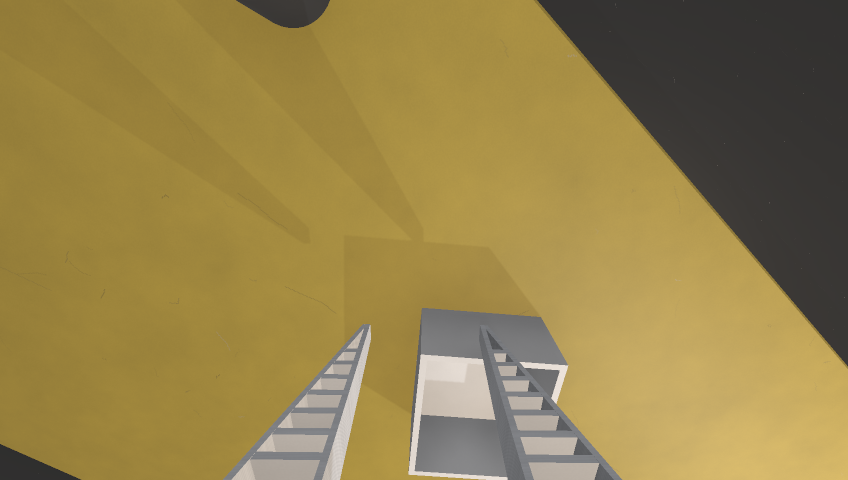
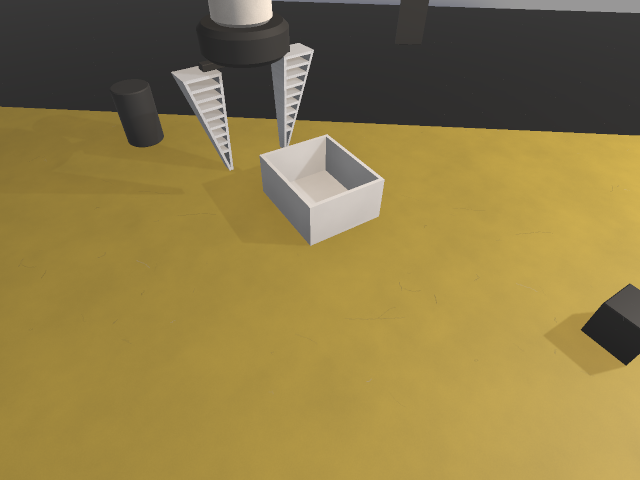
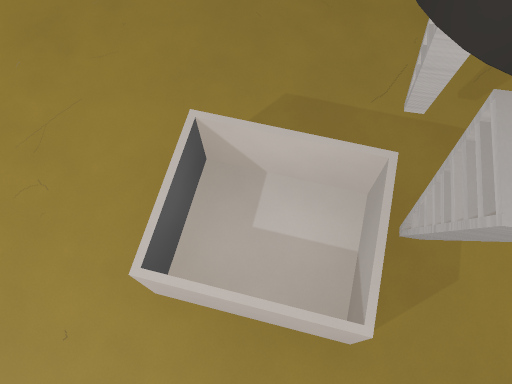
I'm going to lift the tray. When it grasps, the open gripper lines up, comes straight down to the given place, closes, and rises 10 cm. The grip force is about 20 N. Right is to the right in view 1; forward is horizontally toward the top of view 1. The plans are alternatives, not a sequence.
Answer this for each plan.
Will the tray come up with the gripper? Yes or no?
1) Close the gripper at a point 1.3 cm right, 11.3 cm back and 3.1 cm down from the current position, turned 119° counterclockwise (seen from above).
No
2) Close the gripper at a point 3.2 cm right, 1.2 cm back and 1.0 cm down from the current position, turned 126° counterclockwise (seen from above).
Yes
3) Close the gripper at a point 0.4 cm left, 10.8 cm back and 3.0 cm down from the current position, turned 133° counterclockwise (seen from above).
No
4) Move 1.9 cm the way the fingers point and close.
No
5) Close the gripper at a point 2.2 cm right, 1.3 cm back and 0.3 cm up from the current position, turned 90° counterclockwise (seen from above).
Yes
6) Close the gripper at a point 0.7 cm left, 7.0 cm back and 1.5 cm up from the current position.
No
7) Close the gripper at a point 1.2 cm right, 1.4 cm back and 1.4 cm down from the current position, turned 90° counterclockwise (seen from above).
Yes
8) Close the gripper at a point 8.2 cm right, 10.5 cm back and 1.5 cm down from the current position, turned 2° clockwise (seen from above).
Yes
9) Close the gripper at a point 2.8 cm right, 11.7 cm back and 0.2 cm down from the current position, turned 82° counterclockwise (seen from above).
Yes
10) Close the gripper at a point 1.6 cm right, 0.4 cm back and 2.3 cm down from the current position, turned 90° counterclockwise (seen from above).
Yes
